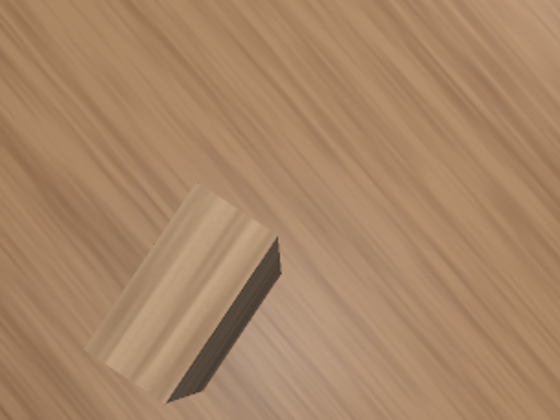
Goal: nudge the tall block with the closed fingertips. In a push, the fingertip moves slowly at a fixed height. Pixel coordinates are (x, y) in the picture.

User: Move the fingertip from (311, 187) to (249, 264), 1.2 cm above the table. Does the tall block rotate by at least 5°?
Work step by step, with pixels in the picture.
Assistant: In the picture, it goes mostly down.
The center of mass is at (200, 304). Projected to the push's height, it's at (211, 311).
The push's line passes through the center of mass.
Pushing down, through the center of mass, slides it with almost no turn.
Answer: No.
